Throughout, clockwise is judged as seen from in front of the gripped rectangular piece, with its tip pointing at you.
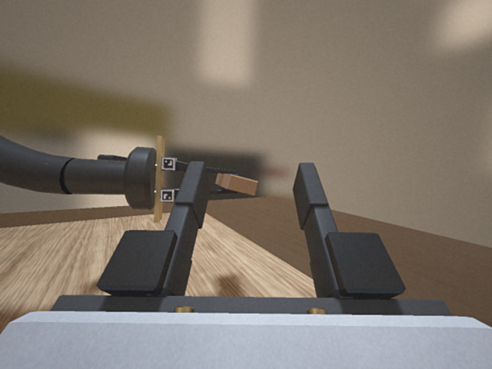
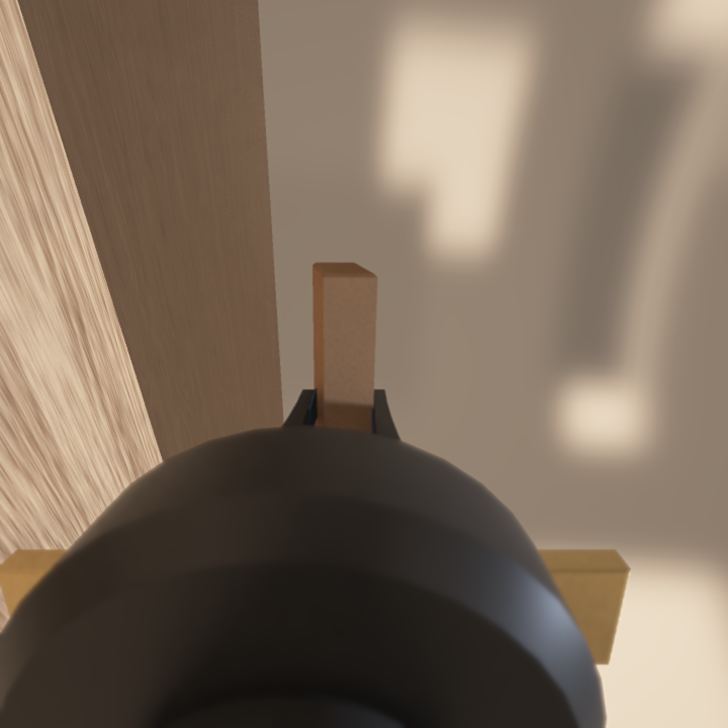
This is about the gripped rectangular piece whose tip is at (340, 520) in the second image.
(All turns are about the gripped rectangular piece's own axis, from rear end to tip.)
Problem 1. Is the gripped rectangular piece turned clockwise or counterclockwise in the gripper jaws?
Clockwise
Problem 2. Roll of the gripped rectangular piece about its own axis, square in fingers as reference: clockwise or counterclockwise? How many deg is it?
Clockwise, 12 deg
